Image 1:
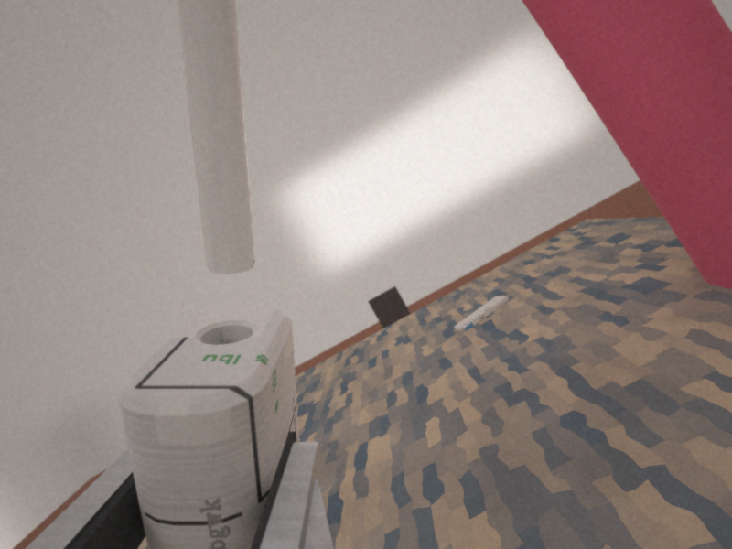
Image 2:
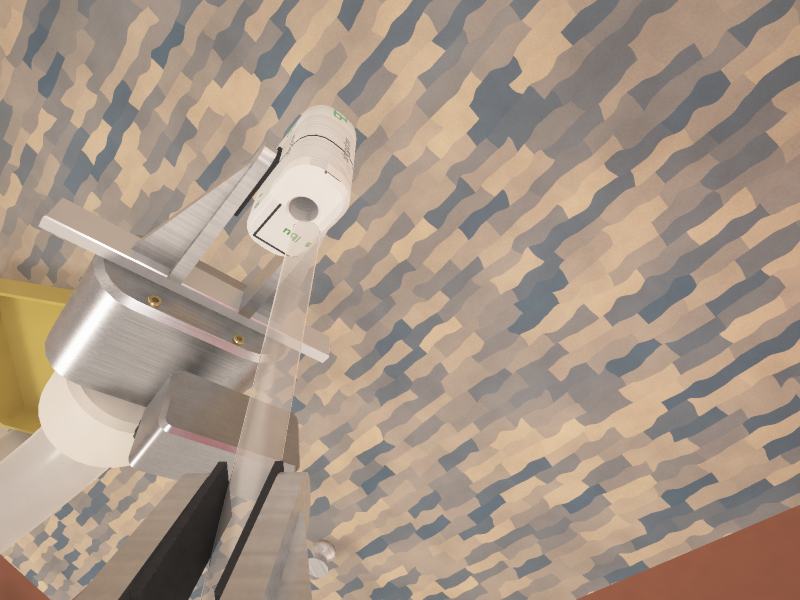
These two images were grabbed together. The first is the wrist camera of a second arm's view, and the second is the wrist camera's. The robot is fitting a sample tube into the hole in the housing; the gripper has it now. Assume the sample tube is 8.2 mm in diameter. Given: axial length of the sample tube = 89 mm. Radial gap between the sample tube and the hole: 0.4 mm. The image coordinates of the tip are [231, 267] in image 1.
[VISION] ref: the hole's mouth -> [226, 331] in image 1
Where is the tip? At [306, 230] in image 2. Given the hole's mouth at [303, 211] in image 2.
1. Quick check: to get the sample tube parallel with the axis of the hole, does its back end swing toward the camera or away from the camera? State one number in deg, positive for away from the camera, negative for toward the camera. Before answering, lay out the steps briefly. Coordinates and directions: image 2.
If it were straight, the sample tube would be seen about 38° from end-on
It's seen about 40° from end-on
Its back end leans 40 - 38 = 2° away from the camera, so its tip points toward the camera
Answer: -2

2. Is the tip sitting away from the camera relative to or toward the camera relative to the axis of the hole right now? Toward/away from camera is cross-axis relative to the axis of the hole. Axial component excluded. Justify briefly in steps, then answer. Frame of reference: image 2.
Image 2: tip at [306, 230], hole at [303, 211]
Image 1: tip at [231, 267], hole at [226, 331]
Let g be the gap along the axis, d the offset away from image 2's camera, and s the offset to the right in image 2
s ≈ 2.1 mm
In image 2 it looks 5.1 mm out along the axis: 0.59 g + 0.81 d - 0.01 s = 5.1
In image 1 it looks 11.1 mm out along the axis: 0.92 g - 0.39 d + 0.03 s = 11.1
Solving: g = 11.2 mm, d = -1.8 mm
Answer: toward
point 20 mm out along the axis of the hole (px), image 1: [215, 220]
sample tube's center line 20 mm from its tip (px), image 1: [220, 149]
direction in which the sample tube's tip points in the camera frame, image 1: [-0.01, 0.95, 0.31]
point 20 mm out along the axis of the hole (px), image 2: [293, 254]
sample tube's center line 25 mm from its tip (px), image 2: [292, 295]
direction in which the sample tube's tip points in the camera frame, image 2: [-0.01, -0.74, 0.67]
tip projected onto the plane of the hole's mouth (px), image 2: [311, 207]
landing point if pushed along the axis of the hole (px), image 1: [237, 325]
